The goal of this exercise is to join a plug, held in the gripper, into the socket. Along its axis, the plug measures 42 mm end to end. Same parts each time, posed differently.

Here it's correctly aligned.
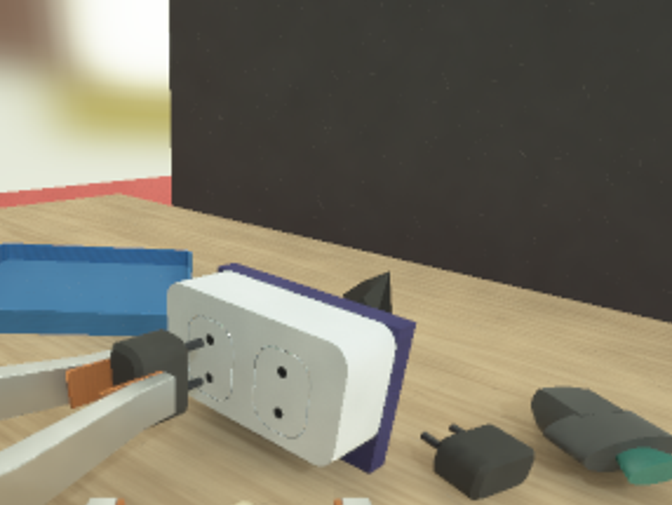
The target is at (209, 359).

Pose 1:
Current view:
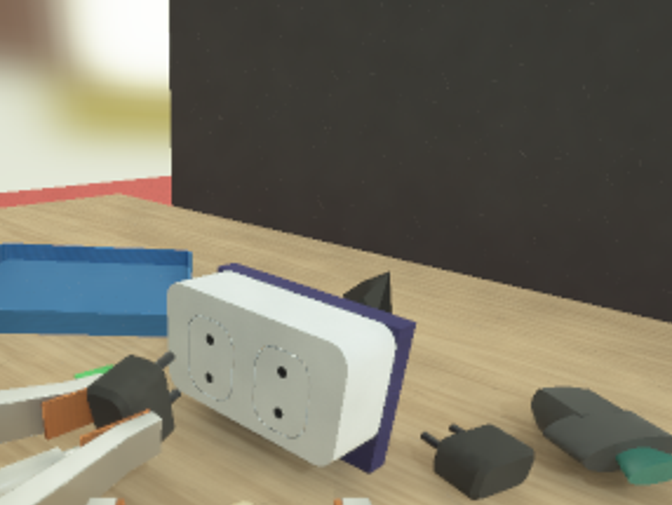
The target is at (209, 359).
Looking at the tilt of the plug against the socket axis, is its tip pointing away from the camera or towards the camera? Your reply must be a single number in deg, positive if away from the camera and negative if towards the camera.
6

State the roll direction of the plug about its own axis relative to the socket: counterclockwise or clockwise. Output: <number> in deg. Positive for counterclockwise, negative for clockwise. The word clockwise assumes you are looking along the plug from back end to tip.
-1

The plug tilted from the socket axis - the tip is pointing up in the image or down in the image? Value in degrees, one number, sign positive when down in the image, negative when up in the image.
-16

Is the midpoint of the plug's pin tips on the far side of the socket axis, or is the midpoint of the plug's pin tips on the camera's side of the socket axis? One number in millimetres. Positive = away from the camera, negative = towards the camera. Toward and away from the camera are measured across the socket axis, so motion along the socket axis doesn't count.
-3

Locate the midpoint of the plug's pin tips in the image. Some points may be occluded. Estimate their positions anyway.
(174, 374)

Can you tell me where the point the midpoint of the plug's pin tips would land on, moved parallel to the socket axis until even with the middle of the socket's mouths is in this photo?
(213, 360)

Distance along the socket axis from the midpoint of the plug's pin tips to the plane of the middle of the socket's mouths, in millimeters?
23 mm

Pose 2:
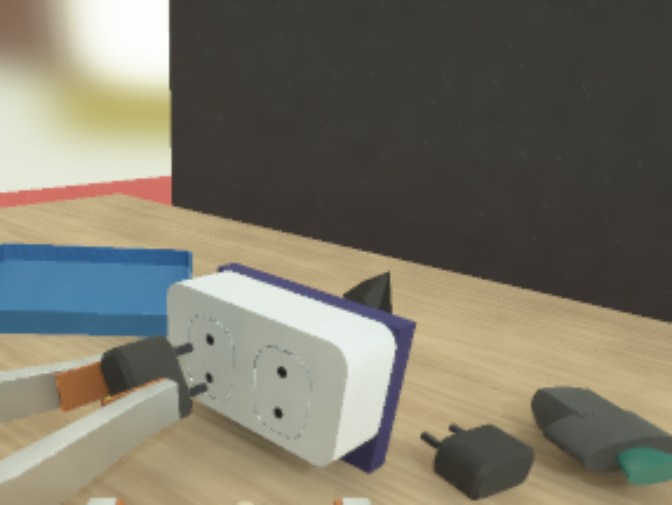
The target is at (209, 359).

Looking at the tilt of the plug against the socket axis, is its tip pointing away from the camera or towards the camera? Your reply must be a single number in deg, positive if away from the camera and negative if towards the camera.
0

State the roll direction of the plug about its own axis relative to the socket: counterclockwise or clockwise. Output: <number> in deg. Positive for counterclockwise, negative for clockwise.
32

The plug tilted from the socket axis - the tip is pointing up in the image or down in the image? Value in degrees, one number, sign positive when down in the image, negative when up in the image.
0

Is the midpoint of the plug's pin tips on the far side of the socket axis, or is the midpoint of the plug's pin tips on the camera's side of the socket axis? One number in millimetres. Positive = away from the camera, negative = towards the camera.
2

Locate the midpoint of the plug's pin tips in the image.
(198, 367)

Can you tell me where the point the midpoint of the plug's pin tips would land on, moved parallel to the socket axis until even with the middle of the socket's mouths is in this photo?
(208, 363)

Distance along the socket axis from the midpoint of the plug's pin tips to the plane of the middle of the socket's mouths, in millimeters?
6 mm

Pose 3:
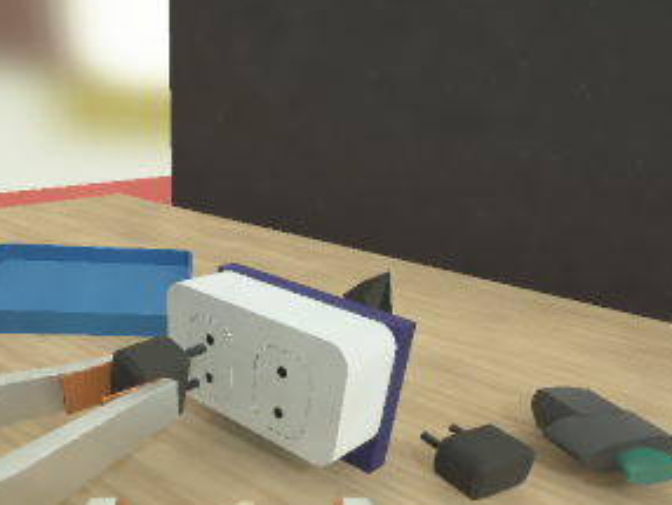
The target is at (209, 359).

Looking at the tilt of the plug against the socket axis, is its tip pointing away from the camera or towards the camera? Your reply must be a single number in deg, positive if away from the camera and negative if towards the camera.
-1

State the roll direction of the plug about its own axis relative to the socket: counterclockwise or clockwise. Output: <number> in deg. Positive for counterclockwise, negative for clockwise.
-14

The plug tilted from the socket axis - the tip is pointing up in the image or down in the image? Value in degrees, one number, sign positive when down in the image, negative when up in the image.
-2

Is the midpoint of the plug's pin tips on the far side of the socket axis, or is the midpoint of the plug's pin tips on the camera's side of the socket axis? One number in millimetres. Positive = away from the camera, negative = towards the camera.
-1

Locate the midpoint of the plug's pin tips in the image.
(200, 365)

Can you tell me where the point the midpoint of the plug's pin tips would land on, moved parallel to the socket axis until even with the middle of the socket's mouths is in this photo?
(212, 361)

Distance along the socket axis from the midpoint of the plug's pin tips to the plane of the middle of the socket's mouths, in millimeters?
7 mm

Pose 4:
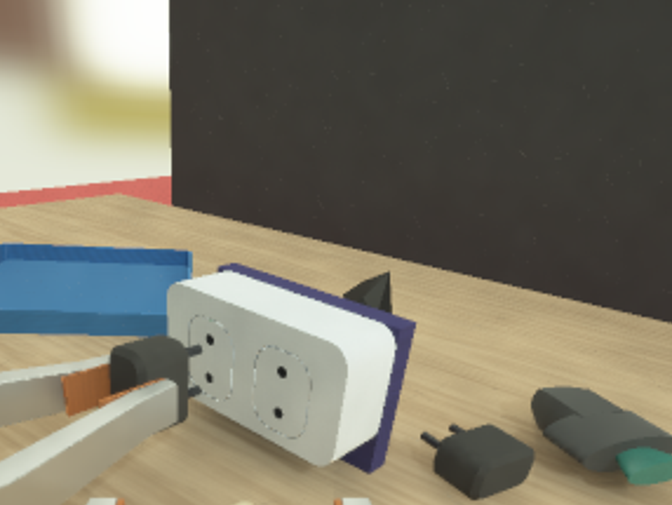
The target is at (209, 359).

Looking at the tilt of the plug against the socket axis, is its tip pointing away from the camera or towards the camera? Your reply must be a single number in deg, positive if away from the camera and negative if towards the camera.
6

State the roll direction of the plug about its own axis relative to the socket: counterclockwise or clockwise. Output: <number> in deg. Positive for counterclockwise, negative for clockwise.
2

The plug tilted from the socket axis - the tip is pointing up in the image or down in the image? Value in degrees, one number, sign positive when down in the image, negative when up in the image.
1

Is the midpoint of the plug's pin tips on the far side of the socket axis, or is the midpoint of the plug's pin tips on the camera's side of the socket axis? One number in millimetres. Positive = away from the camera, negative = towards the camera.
-5

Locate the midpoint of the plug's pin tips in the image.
(199, 369)

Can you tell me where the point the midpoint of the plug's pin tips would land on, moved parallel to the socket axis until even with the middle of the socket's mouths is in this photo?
(217, 363)

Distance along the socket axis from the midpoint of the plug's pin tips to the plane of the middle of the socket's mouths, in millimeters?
11 mm

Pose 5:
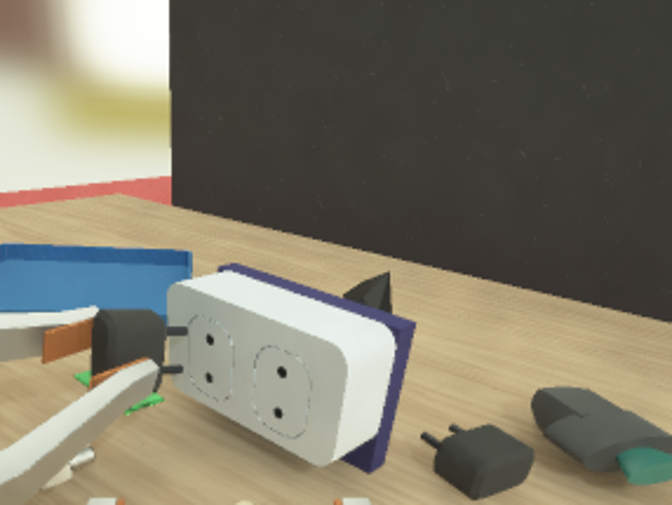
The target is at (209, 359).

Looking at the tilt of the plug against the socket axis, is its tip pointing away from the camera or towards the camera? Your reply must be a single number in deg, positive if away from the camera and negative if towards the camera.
-5

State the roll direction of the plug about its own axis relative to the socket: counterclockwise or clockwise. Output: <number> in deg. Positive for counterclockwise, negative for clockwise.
0

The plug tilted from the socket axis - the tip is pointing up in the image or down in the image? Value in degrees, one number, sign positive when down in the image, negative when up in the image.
13

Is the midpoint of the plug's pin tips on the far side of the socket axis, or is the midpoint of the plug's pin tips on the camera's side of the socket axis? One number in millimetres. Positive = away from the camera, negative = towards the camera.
14

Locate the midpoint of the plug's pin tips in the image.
(184, 350)

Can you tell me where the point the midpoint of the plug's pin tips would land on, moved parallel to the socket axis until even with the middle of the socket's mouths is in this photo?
(187, 349)

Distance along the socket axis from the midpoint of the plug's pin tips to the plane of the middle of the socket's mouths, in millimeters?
2 mm
